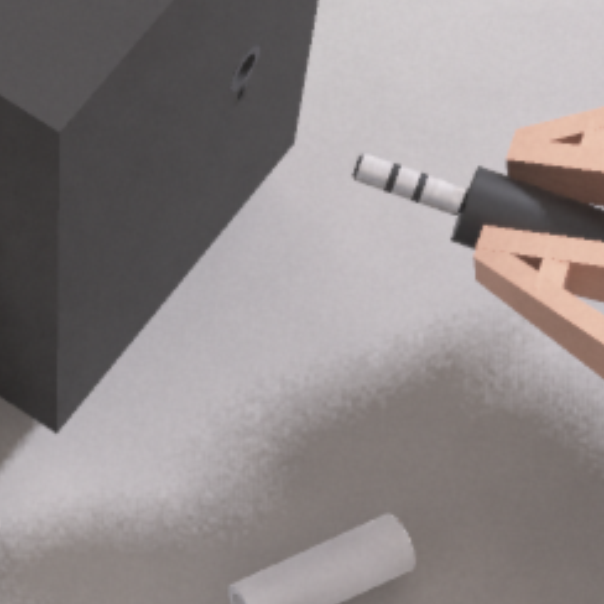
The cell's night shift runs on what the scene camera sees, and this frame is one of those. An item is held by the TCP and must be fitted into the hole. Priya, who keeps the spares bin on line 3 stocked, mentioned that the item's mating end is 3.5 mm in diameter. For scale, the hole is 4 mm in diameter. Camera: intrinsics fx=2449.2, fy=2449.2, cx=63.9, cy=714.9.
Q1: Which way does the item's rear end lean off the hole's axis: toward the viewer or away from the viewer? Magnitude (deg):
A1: 13 degrees away

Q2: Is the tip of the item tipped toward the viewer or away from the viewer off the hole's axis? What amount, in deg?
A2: 13 degrees toward

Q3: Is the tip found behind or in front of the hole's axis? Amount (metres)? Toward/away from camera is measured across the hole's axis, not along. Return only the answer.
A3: 0.001 m behind
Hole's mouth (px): (245, 68)
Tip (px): (355, 165)
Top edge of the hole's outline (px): (253, 53)
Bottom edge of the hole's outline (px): (236, 83)
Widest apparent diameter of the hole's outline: 34 px
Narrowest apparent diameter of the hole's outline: 9 px
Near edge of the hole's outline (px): (241, 65)
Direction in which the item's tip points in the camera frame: [-0.94, -0.34, 0.03]
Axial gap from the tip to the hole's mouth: 0.018 m
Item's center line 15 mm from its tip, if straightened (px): (459, 229)
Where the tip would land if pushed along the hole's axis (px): (235, 91)
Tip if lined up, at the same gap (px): (366, 142)
